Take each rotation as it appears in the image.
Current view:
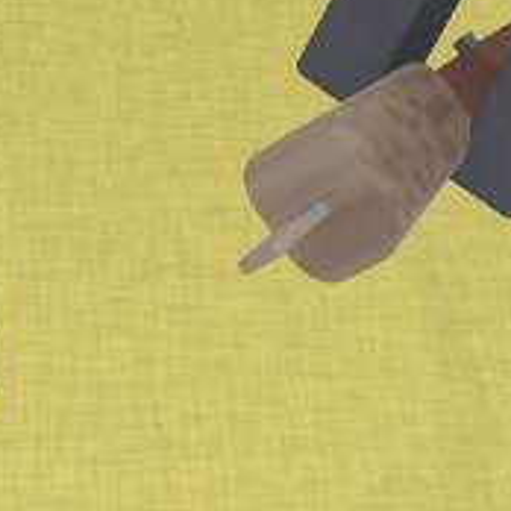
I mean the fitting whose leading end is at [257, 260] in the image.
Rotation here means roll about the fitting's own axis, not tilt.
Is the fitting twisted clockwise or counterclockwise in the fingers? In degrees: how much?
27 deg clockwise
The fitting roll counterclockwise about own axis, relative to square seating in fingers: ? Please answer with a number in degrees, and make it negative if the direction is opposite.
-27
